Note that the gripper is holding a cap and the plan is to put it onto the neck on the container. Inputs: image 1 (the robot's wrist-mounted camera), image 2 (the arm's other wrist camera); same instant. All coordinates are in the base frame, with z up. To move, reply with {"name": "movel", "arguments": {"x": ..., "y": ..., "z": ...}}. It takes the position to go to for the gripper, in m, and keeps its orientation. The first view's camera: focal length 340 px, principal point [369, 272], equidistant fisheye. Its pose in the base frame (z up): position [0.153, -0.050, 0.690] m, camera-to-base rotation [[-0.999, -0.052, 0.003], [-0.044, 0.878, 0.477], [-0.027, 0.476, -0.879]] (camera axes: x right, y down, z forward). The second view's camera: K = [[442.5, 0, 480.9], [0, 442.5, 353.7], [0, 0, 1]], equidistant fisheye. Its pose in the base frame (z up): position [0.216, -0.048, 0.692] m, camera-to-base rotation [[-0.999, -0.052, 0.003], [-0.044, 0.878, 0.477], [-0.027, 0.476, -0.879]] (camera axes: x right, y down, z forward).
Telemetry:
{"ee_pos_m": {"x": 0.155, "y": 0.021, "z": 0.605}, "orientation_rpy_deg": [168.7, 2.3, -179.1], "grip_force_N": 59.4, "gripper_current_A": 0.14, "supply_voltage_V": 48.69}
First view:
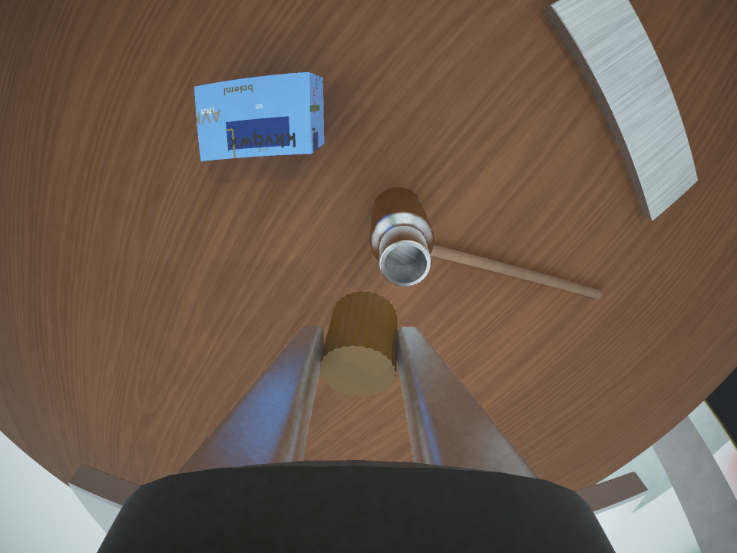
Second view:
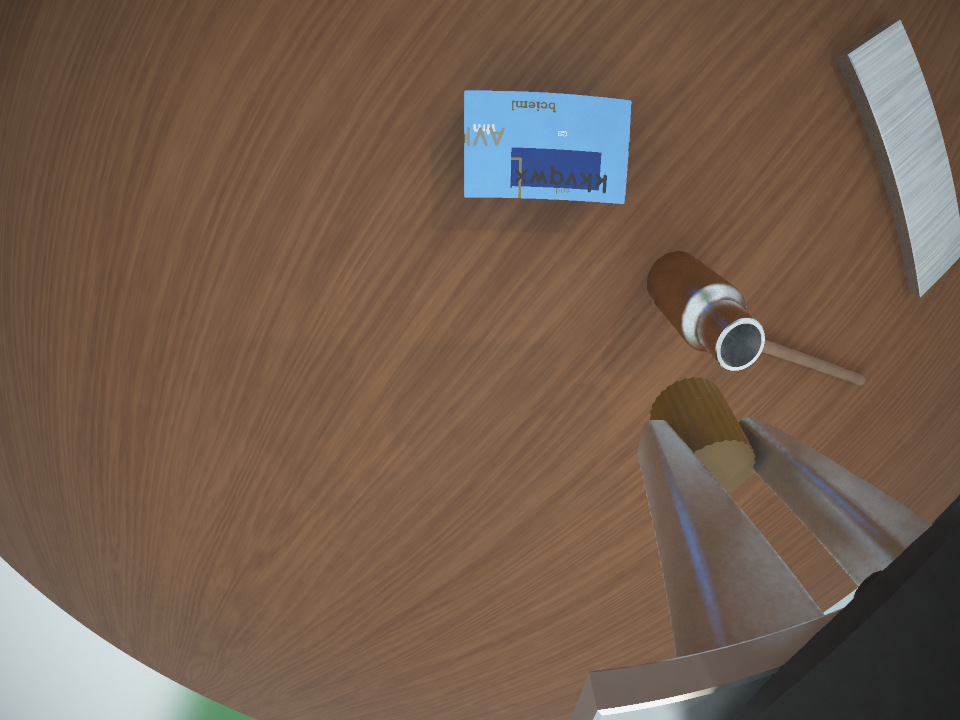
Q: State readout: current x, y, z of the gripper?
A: {"x": 0.155, "y": 0.021, "z": 0.605}
